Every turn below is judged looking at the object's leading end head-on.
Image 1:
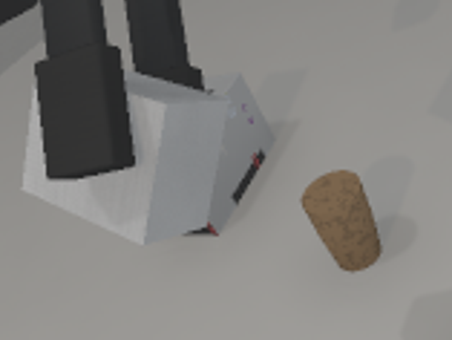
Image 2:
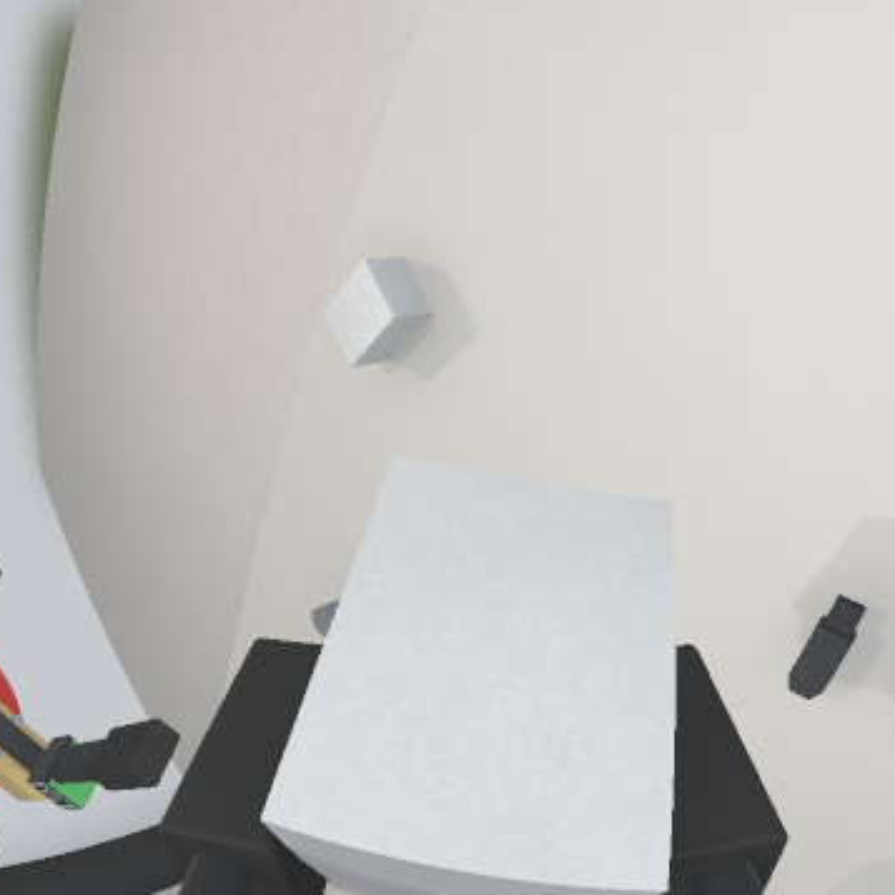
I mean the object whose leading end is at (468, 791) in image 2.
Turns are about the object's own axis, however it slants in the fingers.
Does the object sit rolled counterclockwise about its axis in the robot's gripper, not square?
yes
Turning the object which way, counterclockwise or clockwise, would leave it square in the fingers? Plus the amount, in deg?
9° clockwise
